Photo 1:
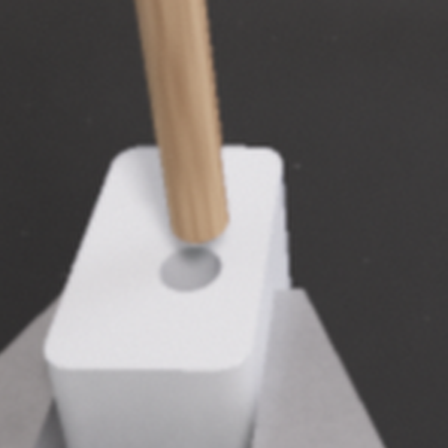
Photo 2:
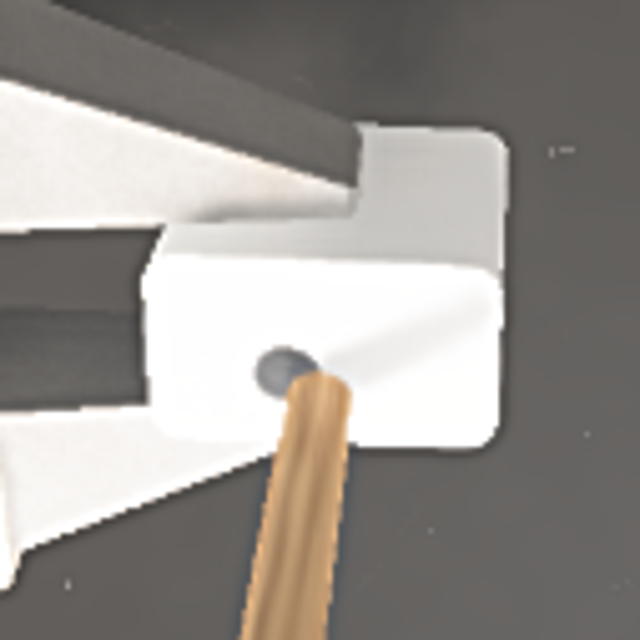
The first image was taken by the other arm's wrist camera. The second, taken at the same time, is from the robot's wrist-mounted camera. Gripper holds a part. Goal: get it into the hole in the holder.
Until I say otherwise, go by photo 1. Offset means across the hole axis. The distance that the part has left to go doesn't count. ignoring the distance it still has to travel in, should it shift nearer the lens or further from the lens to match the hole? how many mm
nearer the lens, 3.4 mm
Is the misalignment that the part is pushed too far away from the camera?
Yes
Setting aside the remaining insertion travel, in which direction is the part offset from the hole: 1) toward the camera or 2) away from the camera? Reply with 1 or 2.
2
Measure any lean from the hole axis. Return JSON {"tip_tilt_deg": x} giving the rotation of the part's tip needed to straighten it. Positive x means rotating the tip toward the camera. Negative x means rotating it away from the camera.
{"tip_tilt_deg": -2}
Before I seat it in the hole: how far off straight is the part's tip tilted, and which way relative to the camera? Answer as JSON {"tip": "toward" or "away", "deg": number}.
{"tip": "toward", "deg": 2}
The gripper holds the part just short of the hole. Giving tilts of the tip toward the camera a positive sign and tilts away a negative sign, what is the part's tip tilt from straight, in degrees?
+2°
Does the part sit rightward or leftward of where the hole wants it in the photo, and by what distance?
Rightward, 1.7 mm
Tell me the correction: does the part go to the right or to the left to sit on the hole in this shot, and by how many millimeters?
To the left, 1.7 millimeters
